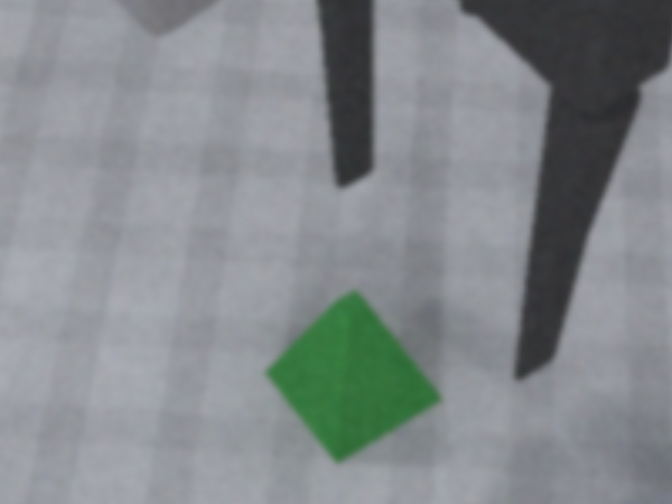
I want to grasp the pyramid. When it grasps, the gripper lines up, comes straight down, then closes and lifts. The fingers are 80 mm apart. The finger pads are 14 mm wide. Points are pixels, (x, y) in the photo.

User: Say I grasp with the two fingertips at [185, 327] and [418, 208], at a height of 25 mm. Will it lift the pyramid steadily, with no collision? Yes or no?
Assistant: No
